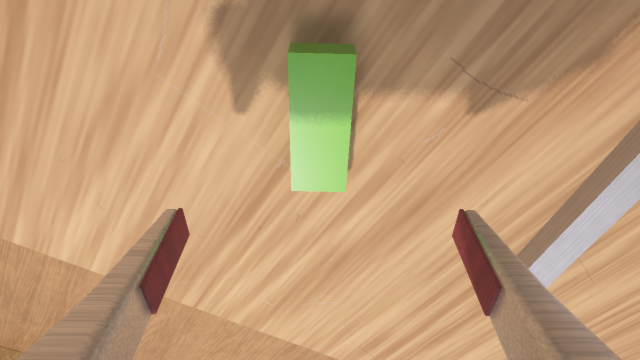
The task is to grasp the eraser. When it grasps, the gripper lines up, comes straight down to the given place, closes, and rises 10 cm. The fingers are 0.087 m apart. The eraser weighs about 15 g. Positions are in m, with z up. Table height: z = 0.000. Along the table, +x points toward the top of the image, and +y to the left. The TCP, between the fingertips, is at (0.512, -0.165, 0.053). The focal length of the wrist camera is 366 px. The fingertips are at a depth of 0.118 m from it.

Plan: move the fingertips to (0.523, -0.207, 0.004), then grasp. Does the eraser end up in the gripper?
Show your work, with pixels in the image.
Open fingertips: (317, 123) and (526, 124)
Their height above the table: 0.004 m
Way in: a finger hits the eraser at (314, 146).
Answer: No
